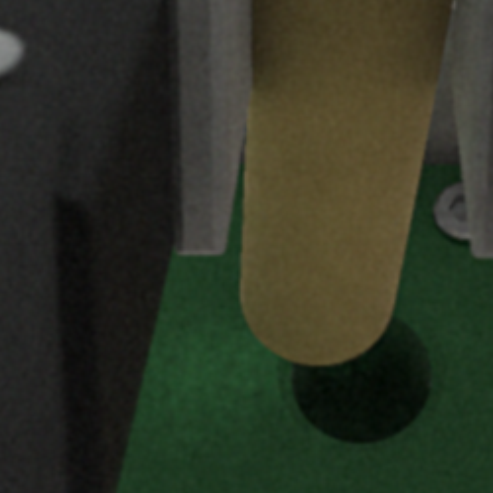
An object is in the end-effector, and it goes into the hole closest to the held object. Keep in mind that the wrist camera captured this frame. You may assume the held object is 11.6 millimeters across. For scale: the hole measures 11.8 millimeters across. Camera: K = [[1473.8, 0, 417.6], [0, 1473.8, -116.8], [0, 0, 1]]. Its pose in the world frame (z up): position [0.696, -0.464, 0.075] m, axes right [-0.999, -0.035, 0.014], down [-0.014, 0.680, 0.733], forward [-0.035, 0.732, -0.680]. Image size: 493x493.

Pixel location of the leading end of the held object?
(317, 291)

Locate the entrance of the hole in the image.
(361, 368)

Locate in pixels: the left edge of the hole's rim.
(290, 368)

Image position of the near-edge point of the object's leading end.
(316, 364)

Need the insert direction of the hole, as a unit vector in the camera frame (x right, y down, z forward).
[-0.04, 0.68, 0.73]

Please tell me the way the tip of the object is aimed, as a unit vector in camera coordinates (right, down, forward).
[-0.11, 0.68, 0.73]

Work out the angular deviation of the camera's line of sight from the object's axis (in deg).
28

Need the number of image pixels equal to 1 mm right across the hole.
12.1

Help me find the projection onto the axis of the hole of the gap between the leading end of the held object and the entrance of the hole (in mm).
14.5

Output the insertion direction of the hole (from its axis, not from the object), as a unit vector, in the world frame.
[0.01, 1.00, 0.00]

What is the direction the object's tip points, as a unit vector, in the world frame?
[0.07, 1.00, 0.00]

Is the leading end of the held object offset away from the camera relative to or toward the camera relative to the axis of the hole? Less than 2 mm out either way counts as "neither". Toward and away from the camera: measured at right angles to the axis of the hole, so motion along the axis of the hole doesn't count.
neither

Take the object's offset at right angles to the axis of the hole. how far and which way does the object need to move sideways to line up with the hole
3.5 mm right

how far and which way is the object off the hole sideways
3.5 mm left

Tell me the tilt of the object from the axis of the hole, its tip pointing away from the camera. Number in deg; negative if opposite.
0

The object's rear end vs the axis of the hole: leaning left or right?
right

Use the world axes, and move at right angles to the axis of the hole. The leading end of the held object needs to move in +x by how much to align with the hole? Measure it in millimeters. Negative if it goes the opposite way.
-3.5
